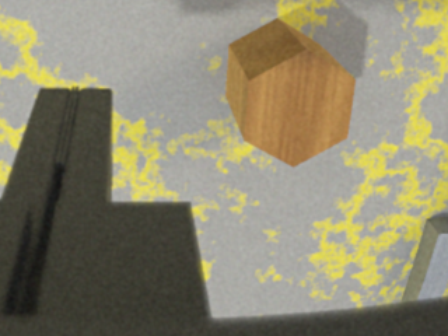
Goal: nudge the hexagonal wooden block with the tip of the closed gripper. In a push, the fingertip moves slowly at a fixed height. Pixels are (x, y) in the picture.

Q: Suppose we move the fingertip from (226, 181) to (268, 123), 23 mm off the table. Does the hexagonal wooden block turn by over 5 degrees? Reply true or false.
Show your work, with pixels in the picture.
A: In the picture, it goes mostly up.
The center of mass is at (285, 88). Projected to the push's height, it's at (289, 93).
The push's line passes through the center of mass.
Pushing up, through the center of mass, slides it with almost no turn.
Answer: false
